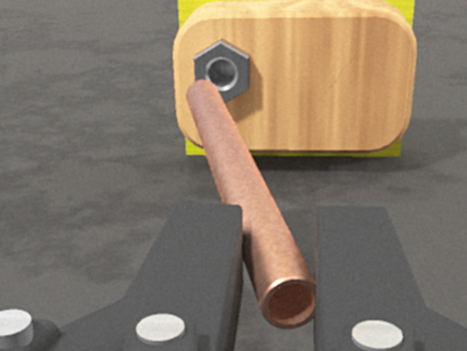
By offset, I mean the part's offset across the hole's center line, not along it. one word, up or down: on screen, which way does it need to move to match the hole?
down

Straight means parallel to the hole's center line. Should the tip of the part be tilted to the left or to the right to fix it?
The tip should be tilted to the right.
